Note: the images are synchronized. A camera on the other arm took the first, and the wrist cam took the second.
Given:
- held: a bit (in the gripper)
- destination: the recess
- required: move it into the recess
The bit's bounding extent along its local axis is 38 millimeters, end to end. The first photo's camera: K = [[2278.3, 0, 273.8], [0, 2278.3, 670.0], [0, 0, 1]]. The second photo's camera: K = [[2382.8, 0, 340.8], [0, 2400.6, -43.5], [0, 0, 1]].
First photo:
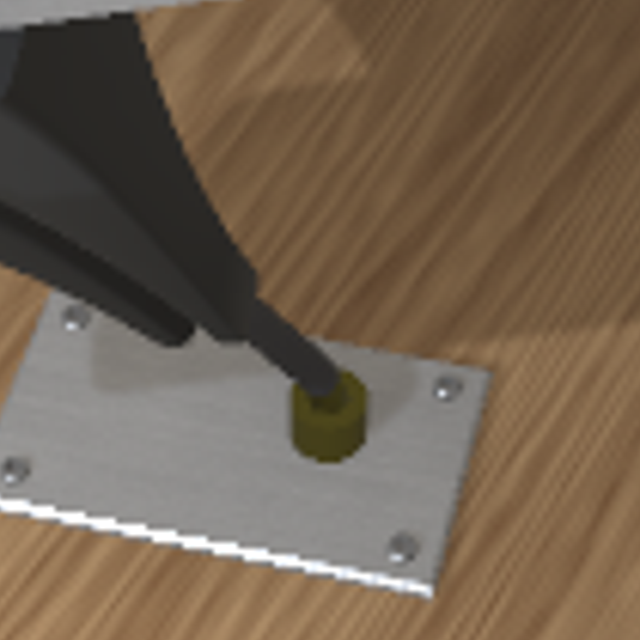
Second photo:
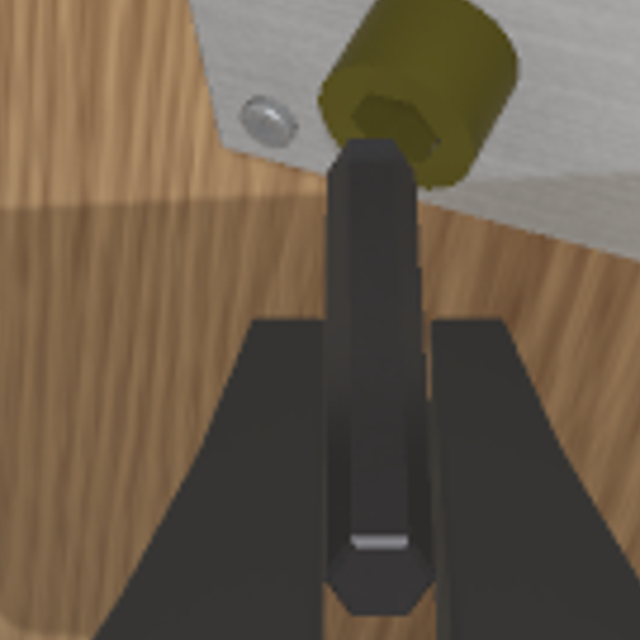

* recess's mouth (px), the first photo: [328, 397]
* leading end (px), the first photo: [324, 380]
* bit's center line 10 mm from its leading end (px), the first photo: [287, 348]
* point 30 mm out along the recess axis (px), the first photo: [330, 243]
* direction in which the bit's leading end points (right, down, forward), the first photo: [0.51, 0.31, 0.80]
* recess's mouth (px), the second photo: [395, 128]
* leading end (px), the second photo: [370, 170]
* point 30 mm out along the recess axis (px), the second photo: [172, 507]
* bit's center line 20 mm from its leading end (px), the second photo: [375, 360]
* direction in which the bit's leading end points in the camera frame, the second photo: [0.00, -0.43, 0.90]
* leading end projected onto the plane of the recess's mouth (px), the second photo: [399, 121]
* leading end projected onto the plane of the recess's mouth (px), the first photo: [324, 401]
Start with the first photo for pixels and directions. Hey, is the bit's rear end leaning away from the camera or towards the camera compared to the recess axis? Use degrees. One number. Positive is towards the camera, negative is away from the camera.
12
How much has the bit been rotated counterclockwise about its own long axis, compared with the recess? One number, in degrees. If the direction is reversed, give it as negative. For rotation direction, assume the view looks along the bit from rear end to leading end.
-3
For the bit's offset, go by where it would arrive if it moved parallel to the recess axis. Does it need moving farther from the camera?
Yes.
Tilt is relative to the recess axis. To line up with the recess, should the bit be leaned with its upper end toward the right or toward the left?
Its upper end should be leaned toward the right.
